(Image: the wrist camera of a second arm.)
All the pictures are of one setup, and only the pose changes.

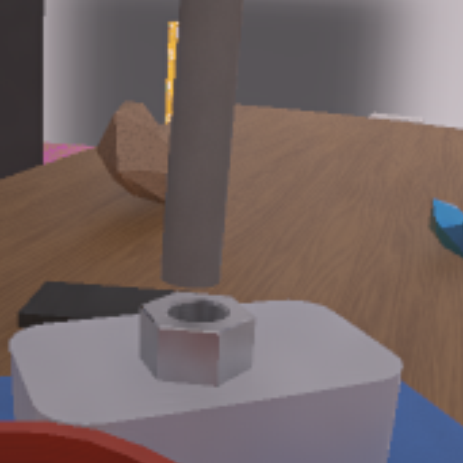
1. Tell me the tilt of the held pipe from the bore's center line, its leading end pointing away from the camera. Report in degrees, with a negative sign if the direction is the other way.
-2
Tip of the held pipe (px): (190, 279)
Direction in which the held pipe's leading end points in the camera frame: [-0.08, 0.95, 0.31]

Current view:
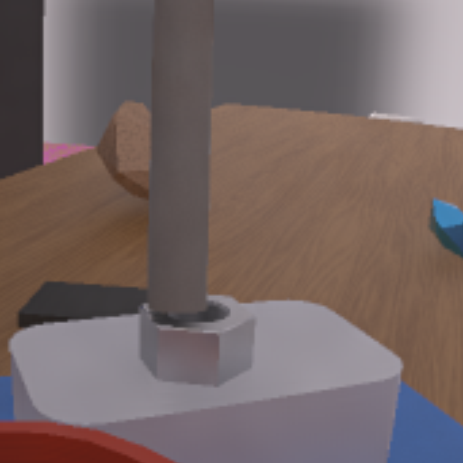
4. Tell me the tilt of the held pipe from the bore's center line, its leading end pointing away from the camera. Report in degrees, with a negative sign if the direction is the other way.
-13
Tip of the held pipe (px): (176, 308)
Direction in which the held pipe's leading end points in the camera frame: [-0.02, 0.99, 0.14]

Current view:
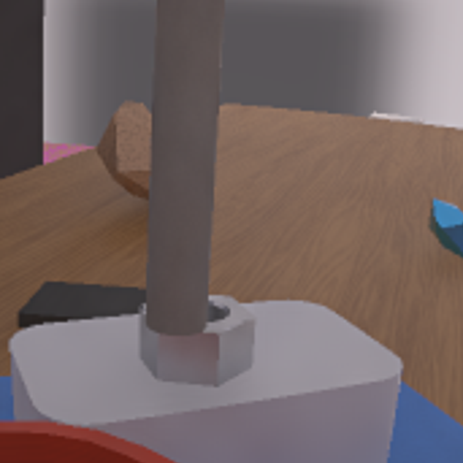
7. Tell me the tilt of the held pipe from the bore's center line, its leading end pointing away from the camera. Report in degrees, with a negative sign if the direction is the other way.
+1
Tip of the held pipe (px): (176, 323)
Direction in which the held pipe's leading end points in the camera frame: [-0.05, 0.93, 0.37]

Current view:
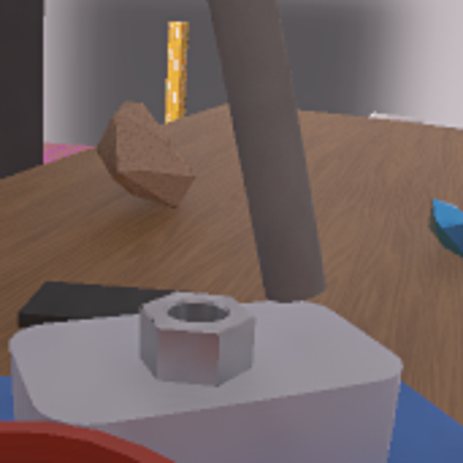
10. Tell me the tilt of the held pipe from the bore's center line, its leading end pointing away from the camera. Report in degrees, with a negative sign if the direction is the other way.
+3
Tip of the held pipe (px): (295, 289)
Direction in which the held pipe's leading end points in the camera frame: [0.19, 0.91, 0.37]

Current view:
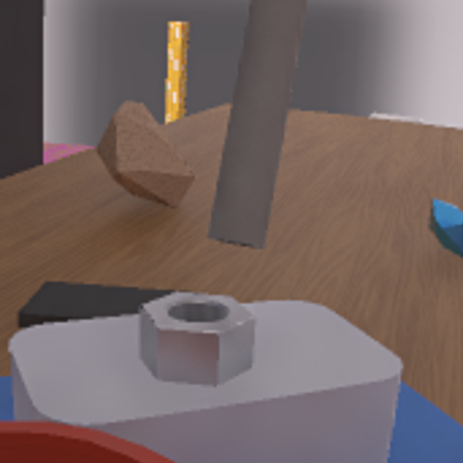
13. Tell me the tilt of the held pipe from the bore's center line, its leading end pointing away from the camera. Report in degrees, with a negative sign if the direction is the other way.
-19
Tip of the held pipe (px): (235, 243)
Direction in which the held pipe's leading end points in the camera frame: [-0.18, 0.98, 0.03]

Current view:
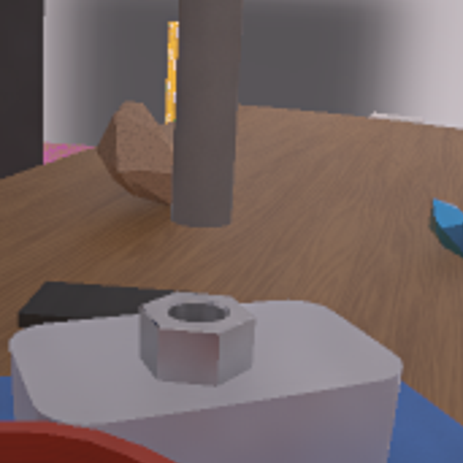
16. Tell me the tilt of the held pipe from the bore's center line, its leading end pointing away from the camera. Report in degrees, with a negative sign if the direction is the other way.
0
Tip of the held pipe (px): (201, 220)
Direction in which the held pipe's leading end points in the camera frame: [-0.05, 0.93, 0.35]

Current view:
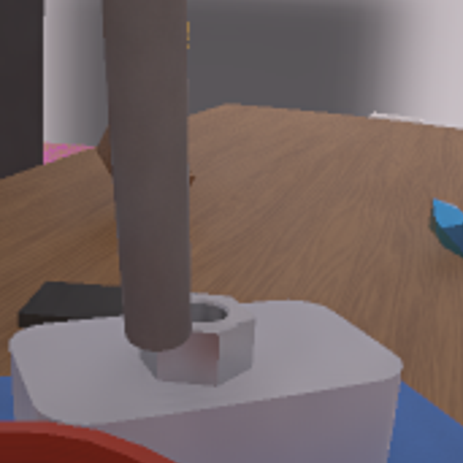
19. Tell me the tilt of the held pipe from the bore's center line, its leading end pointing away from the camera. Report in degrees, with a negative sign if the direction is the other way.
+16
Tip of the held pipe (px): (158, 330)
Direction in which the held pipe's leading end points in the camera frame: [0.00, 0.80, 0.60]

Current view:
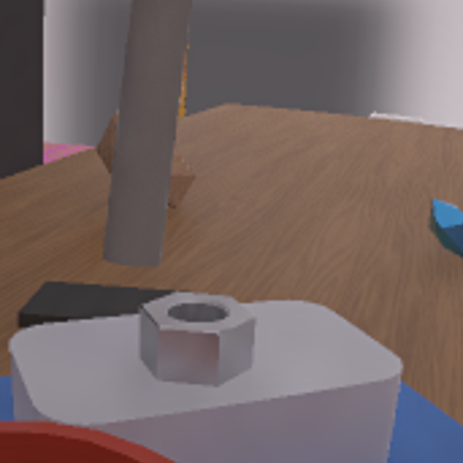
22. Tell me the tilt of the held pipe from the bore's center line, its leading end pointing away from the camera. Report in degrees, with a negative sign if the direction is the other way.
-7
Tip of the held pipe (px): (131, 260)
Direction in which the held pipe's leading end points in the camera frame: [-0.12, 0.97, 0.23]
